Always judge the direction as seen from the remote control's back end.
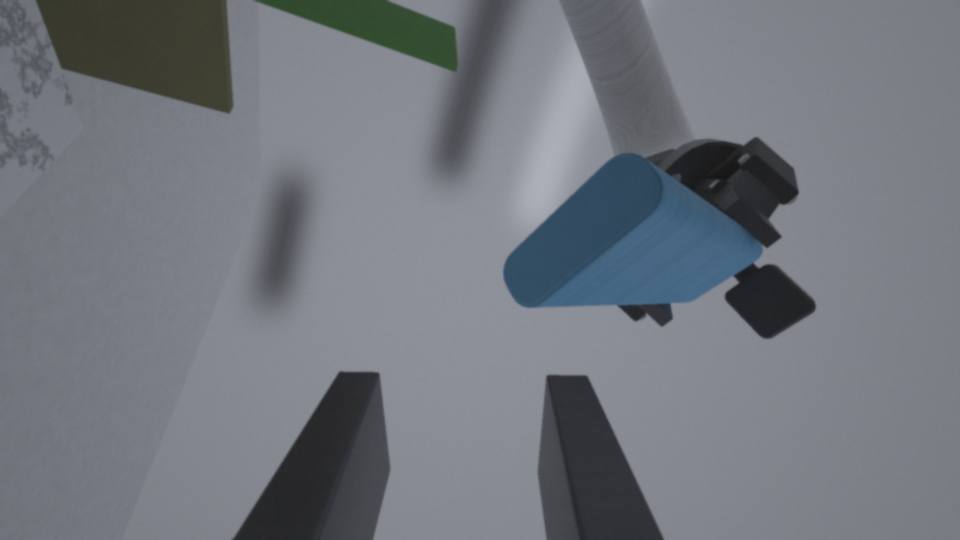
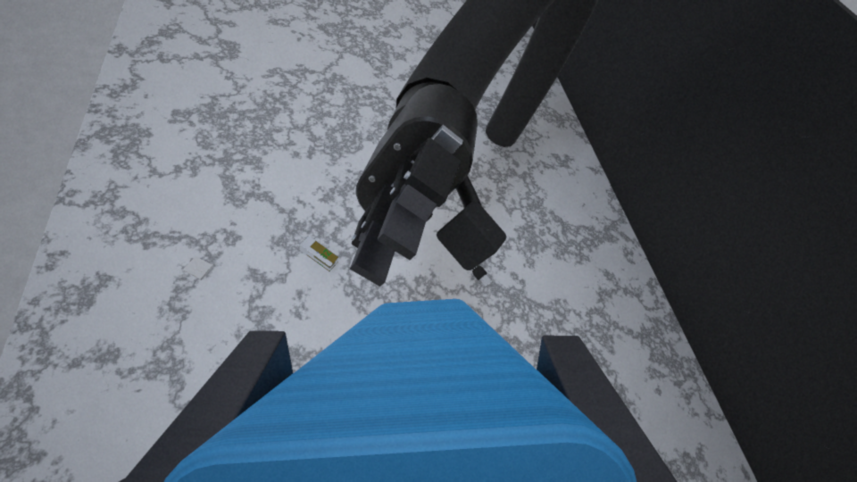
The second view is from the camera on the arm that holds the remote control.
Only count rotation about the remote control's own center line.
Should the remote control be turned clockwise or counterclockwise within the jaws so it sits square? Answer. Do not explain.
Clockwise
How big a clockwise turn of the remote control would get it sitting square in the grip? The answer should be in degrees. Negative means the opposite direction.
4
